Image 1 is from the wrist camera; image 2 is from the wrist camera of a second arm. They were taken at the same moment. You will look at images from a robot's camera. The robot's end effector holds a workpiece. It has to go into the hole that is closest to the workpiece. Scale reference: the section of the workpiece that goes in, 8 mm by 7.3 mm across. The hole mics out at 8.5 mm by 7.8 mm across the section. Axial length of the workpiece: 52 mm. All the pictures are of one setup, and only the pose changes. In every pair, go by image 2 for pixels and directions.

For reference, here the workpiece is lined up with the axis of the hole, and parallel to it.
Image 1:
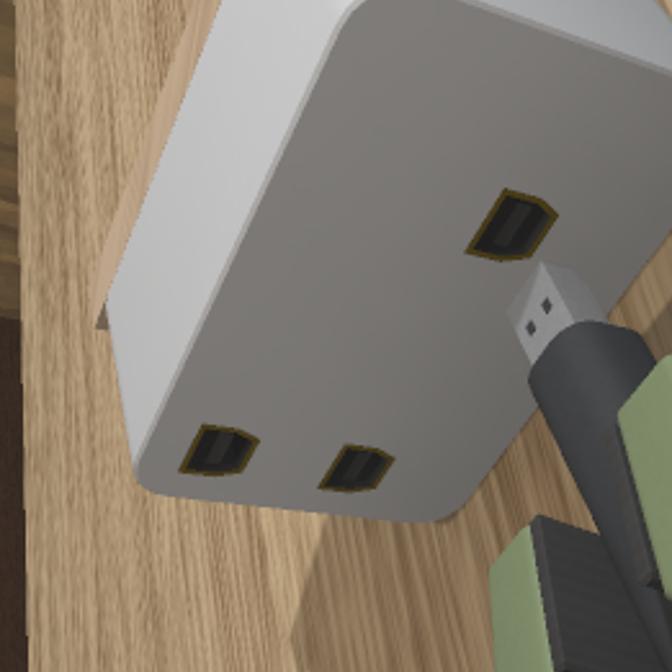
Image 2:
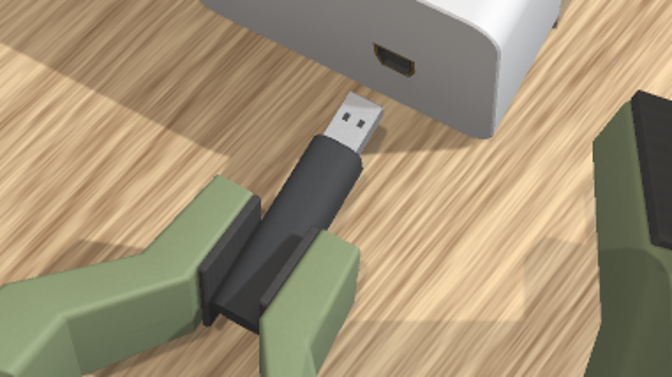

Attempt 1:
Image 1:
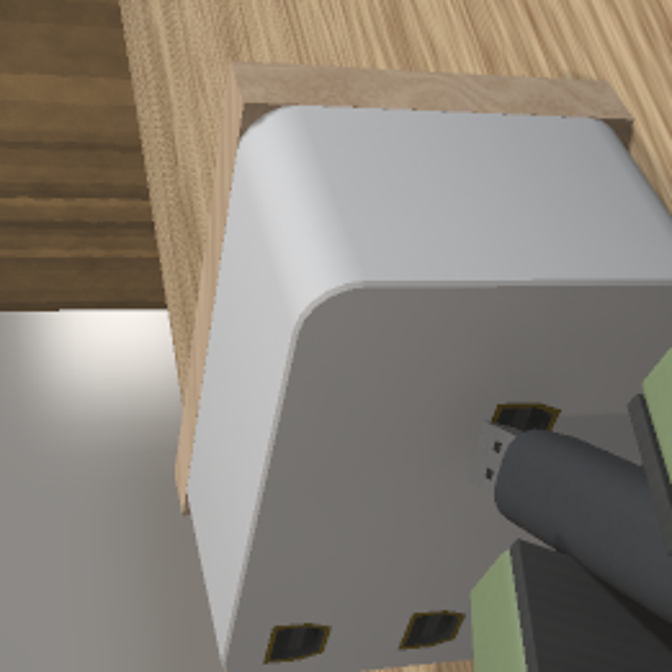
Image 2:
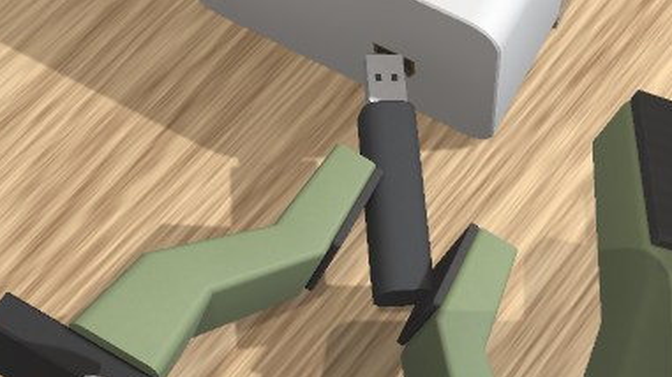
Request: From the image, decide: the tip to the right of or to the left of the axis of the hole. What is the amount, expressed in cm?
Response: left, 0.26 cm
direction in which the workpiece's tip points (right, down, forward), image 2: [-0.12, -0.88, 0.46]

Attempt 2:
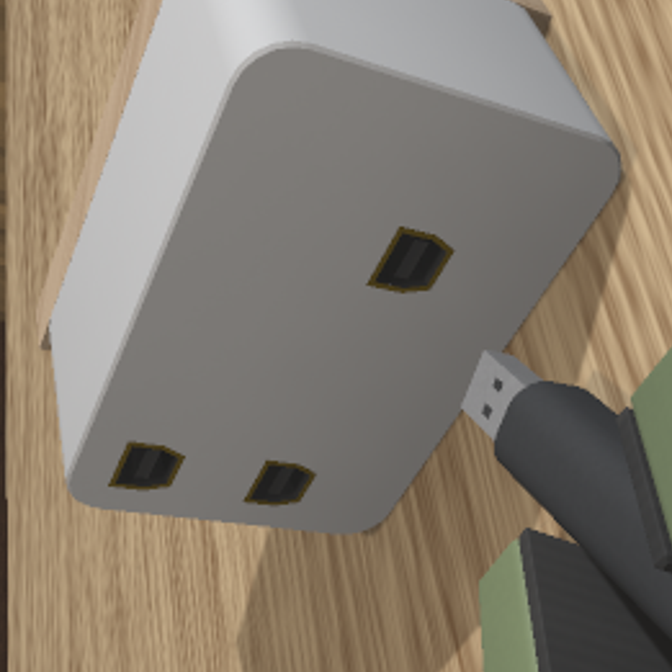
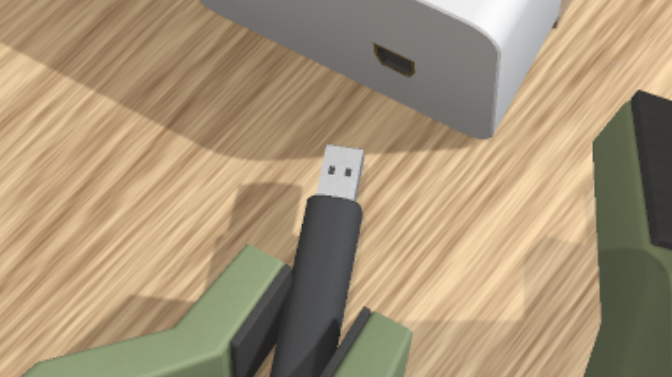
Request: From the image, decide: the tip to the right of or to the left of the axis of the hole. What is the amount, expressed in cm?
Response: right, 0.13 cm
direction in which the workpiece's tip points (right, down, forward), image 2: [0.14, -0.88, 0.46]

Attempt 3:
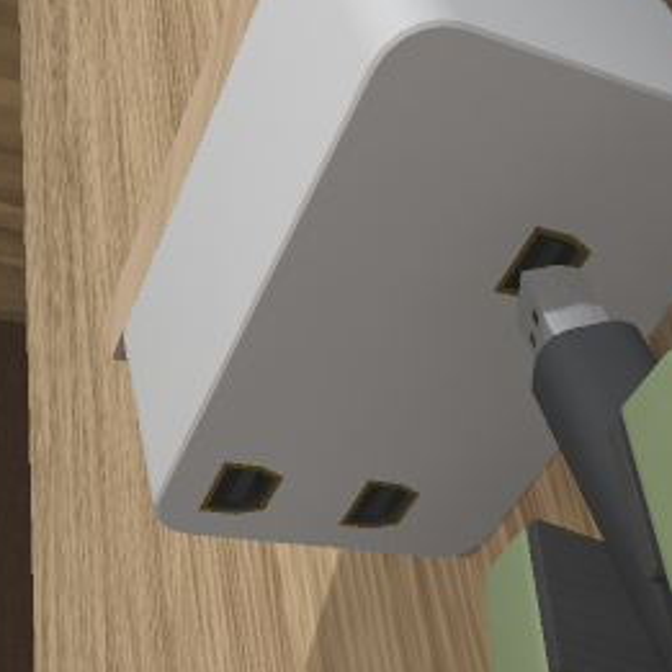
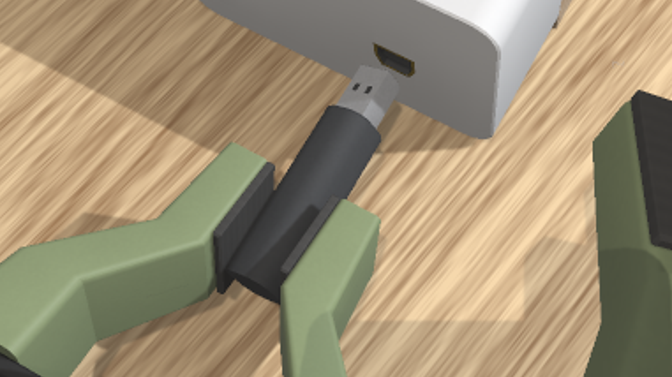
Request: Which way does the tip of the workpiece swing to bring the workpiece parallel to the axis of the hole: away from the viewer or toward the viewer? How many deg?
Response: 0 degrees
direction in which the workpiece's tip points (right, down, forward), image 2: [0.46, -0.78, 0.42]

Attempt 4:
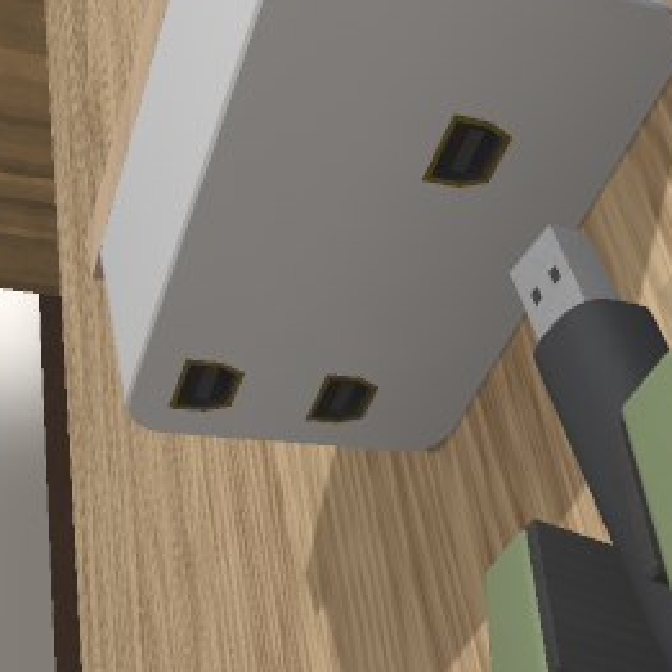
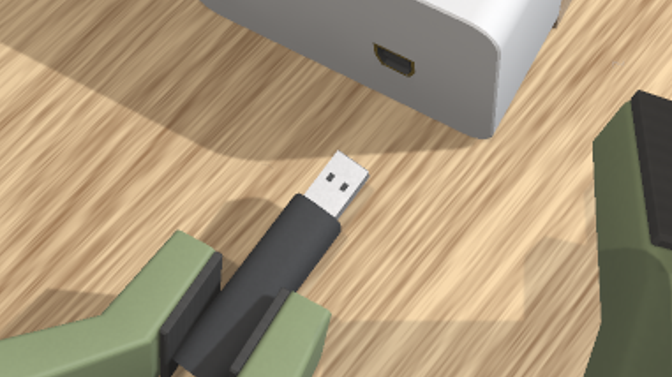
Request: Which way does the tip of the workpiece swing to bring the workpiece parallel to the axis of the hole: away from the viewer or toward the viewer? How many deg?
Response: away, 6 degrees
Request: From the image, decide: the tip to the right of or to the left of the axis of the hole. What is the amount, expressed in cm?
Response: right, 0.41 cm
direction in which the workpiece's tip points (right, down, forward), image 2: [0.57, -0.76, 0.32]

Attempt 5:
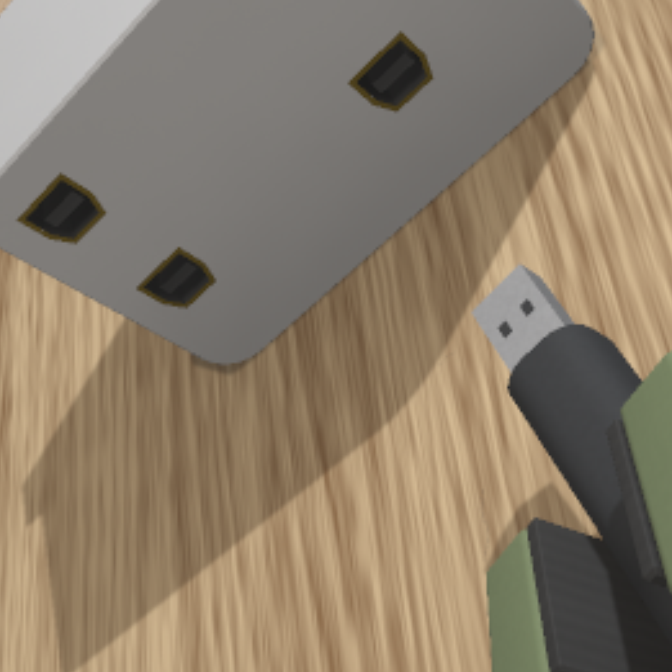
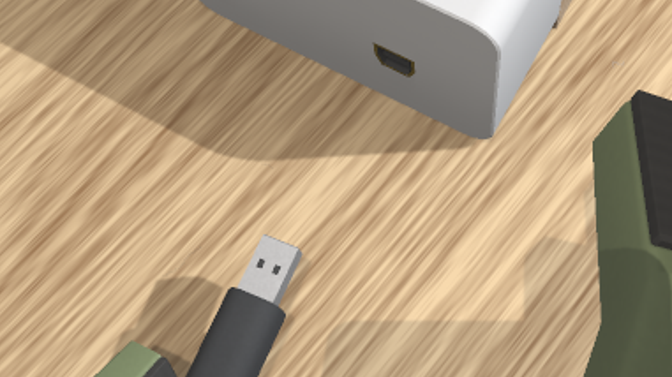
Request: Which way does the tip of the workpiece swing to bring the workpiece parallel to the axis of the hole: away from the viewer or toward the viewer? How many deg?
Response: away, 3 degrees
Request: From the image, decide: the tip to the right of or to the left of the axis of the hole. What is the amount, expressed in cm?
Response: right, 0.04 cm
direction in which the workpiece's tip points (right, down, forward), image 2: [0.38, -0.85, 0.37]
